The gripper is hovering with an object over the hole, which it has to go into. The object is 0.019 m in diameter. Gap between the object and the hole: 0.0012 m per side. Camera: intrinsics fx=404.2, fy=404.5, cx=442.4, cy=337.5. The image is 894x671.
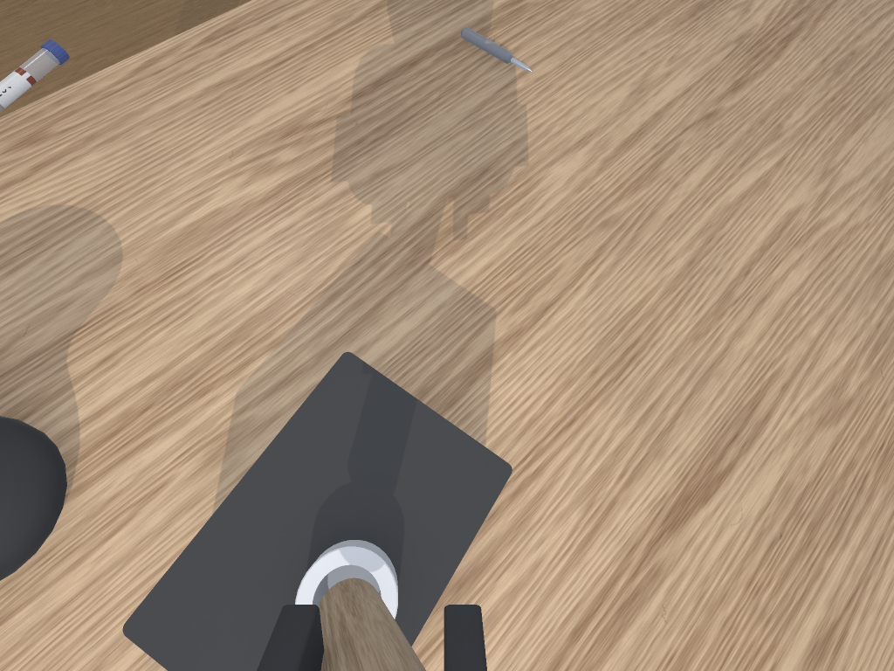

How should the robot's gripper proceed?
Swing the object's tail end 11.6 degrees left and 3.5 degrees to the far side, pivoting on its leading end. Move the object 2 mm left. Then push it straight in.
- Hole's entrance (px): (347, 603)
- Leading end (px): (349, 615)
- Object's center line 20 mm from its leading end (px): (358, 642)
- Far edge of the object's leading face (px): (337, 653)
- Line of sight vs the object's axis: 18.2 degrees
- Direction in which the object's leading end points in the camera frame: [-0.32, 0.28, 0.90]
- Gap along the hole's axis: 11 mm
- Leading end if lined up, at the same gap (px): (342, 615)
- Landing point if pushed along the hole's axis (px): (353, 602)
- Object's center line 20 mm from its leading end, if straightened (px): (340, 644)
